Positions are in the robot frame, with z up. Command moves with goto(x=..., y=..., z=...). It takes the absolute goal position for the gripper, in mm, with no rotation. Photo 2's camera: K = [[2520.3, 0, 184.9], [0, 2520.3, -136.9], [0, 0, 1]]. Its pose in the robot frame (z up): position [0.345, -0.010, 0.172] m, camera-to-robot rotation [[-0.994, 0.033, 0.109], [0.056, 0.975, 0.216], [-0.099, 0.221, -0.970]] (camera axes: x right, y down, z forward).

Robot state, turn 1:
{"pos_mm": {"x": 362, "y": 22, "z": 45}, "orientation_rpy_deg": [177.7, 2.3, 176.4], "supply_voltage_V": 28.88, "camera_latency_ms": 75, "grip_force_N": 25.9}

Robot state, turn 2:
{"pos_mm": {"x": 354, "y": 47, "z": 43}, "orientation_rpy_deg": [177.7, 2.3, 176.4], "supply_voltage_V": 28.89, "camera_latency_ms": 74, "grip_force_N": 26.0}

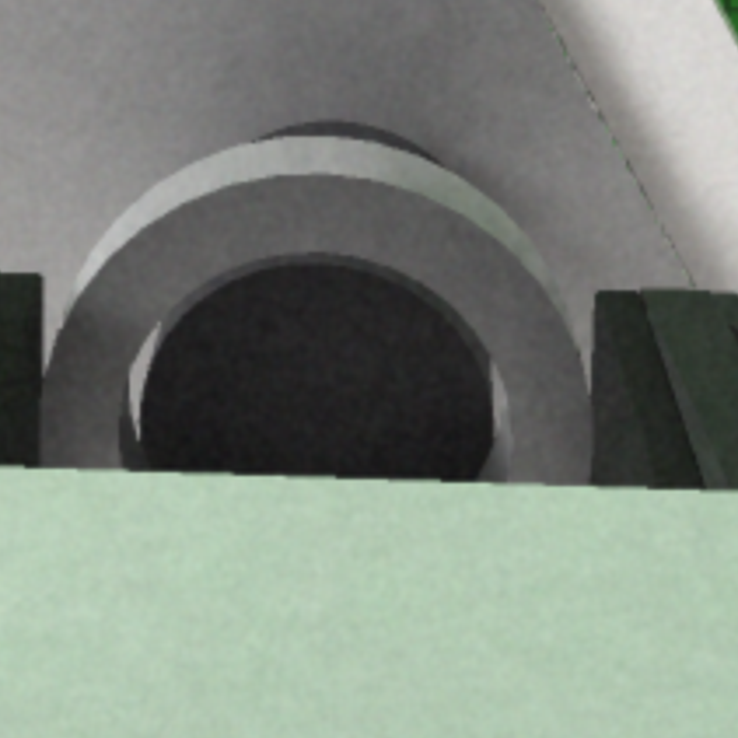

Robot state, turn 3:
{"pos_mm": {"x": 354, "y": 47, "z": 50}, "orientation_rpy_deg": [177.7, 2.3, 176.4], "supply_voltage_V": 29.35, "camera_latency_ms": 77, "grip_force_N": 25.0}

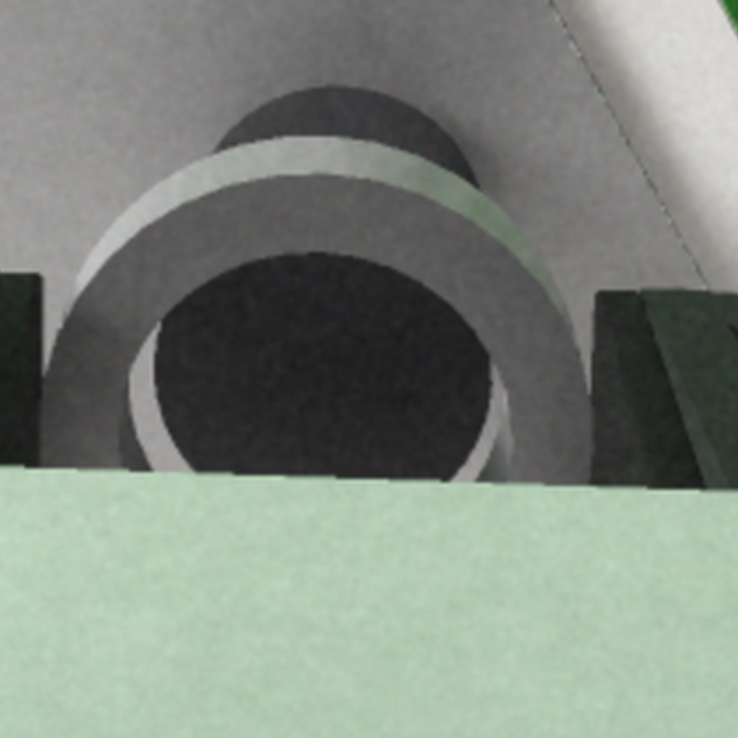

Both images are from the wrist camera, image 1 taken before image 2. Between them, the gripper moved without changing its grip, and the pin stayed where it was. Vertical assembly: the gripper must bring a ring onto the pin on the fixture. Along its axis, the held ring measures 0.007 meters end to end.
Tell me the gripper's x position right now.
354 mm

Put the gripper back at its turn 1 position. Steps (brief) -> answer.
Now at {"x": 354, "y": 47, "z": 50}
Move by {"x": 8, "y": -25, "z": -5}
x: 354 + 8 = 362
y: 47 - 25 = 22
z: 50 - 5 = 45
Answer: goto(x=362, y=22, z=45)
